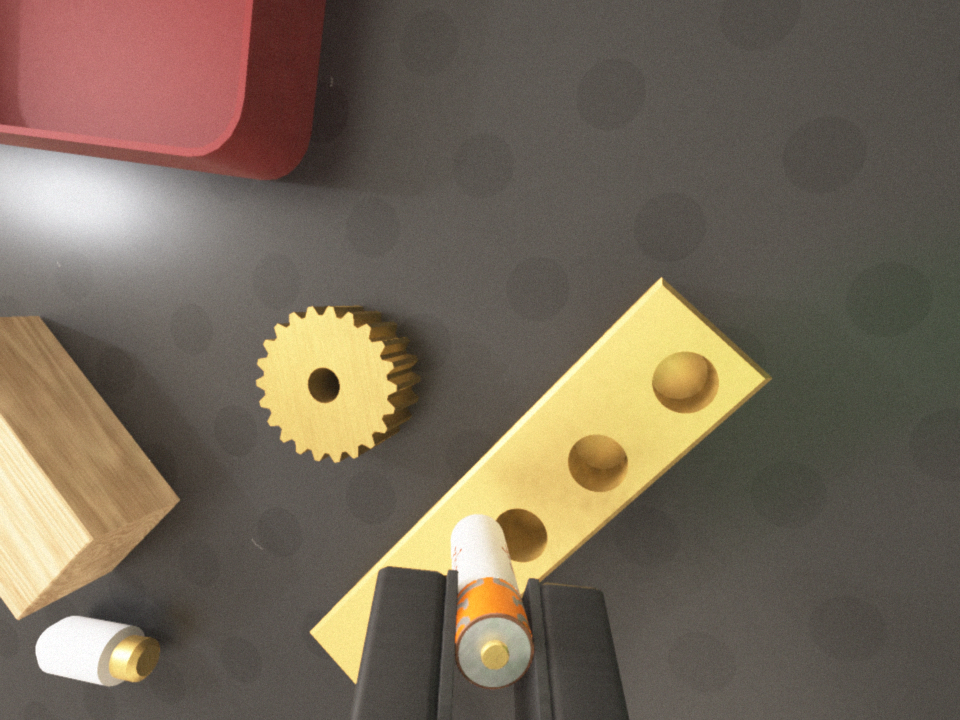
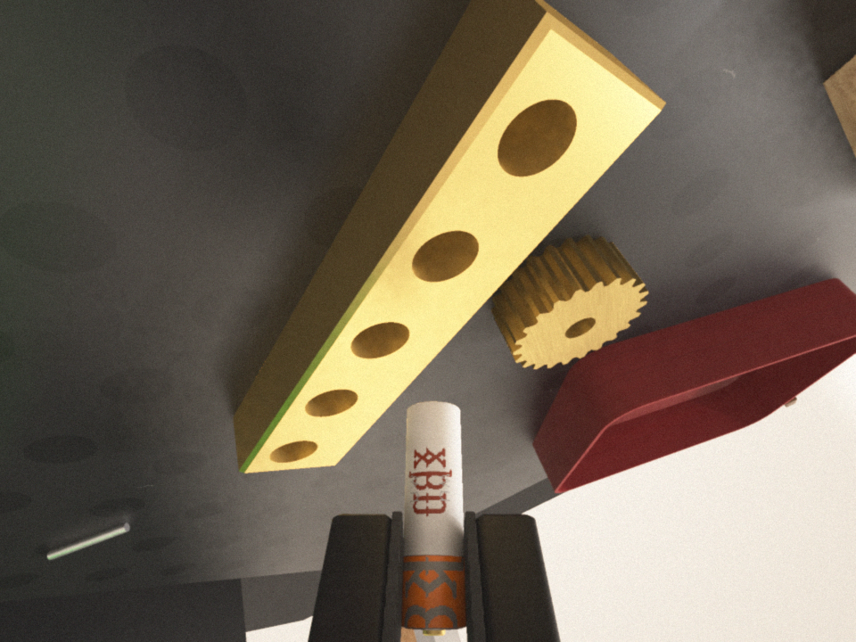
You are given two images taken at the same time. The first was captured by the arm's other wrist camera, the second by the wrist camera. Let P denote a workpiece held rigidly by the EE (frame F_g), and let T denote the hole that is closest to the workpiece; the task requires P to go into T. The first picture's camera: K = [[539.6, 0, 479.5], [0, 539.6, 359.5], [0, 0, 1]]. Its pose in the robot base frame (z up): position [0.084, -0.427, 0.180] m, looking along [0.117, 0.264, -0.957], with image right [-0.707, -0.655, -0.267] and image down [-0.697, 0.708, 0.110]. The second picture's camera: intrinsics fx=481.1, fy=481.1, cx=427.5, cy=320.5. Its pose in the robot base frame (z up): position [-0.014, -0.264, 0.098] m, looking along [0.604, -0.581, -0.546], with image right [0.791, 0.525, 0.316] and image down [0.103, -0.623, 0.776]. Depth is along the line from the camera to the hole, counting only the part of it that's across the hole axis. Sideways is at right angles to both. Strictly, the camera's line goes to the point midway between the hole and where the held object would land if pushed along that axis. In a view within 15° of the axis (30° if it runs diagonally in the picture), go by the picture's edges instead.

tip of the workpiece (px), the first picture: (477, 539)
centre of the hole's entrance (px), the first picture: (519, 535)
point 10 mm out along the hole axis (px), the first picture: (512, 550)
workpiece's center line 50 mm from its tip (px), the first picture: (494, 652)
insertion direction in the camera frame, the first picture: [0.27, -0.11, 0.96]
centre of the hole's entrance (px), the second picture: (380, 341)
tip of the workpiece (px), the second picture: (433, 409)
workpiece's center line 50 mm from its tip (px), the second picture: (433, 628)
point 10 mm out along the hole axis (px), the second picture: (390, 370)
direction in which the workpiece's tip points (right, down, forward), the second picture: [0.00, -0.87, 0.50]
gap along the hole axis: 22 mm
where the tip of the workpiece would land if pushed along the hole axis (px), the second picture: (409, 345)
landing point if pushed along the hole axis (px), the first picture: (496, 509)
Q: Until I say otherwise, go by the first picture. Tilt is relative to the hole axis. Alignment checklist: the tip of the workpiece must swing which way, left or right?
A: right
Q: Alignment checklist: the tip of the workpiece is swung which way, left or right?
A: left
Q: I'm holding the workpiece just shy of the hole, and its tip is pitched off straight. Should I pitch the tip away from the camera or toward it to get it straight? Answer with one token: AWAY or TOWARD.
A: TOWARD
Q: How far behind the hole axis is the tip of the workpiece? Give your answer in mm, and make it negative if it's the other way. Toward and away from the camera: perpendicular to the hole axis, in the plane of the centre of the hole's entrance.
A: -4
